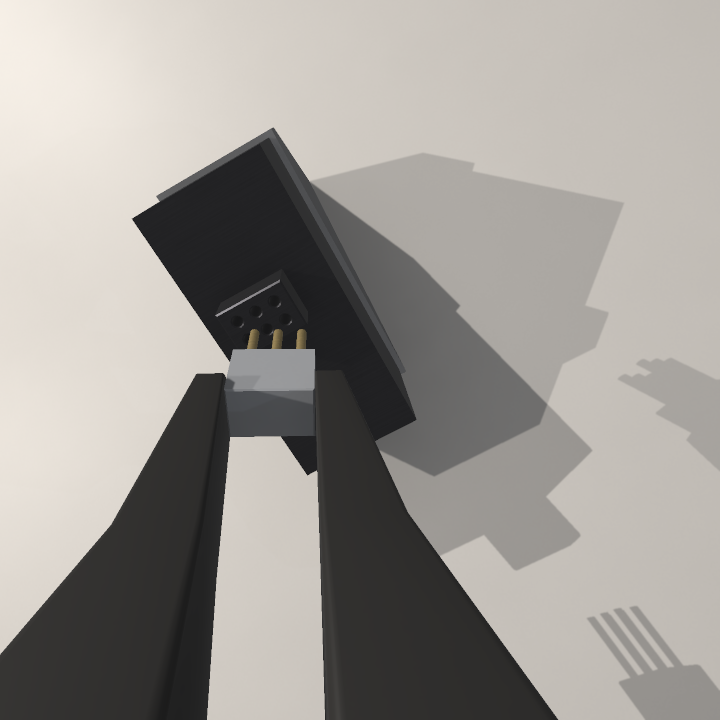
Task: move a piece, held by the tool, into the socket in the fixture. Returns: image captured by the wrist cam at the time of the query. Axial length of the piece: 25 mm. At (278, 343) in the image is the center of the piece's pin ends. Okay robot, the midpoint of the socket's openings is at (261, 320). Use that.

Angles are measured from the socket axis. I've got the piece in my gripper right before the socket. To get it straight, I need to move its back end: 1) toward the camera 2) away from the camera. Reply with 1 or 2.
1
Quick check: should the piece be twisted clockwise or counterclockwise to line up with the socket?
counterclockwise
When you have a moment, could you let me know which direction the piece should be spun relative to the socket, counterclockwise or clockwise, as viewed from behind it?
Counterclockwise
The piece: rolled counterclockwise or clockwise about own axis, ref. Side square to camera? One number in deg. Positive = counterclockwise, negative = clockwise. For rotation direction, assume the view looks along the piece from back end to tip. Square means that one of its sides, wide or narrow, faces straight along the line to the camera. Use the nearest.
8
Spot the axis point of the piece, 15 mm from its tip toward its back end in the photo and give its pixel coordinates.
(274, 382)
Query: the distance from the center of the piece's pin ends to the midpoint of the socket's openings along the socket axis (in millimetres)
13 mm
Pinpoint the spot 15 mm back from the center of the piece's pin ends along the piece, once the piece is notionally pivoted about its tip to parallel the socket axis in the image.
(275, 369)
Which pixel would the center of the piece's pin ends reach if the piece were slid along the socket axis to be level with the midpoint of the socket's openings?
(281, 324)
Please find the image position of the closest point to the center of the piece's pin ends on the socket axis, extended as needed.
(257, 338)
